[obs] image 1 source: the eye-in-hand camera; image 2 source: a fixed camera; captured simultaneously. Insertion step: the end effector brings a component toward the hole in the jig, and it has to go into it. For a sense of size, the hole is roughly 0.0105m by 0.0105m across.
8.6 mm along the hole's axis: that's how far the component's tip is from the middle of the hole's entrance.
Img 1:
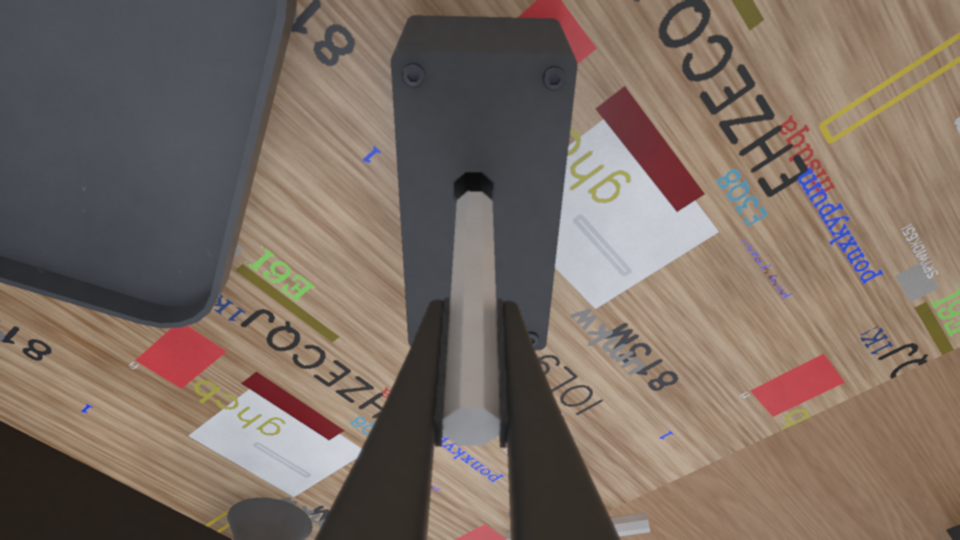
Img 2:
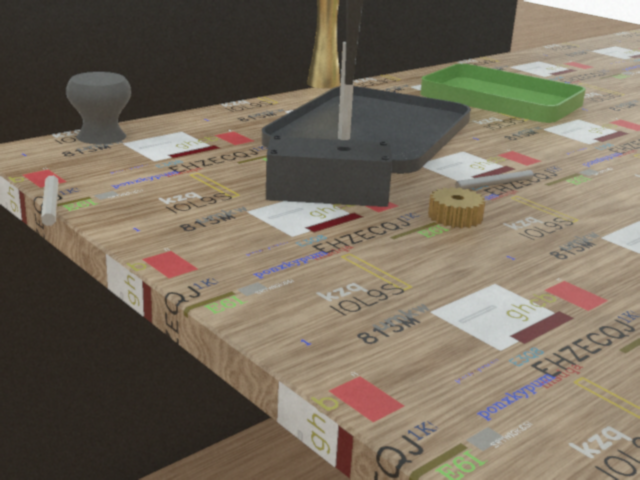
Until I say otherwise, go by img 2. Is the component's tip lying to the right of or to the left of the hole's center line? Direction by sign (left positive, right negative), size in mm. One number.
0.4
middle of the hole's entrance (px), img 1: [473, 190]
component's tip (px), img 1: [474, 207]
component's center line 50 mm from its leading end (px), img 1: [472, 335]
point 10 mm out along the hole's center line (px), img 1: [472, 208]
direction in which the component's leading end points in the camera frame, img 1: [0.00, -0.58, 0.82]
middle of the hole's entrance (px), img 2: [343, 148]
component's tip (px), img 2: [343, 137]
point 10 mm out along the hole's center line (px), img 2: [344, 136]
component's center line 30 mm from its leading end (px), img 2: [346, 99]
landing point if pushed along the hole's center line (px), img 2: [343, 148]
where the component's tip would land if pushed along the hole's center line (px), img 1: [474, 192]
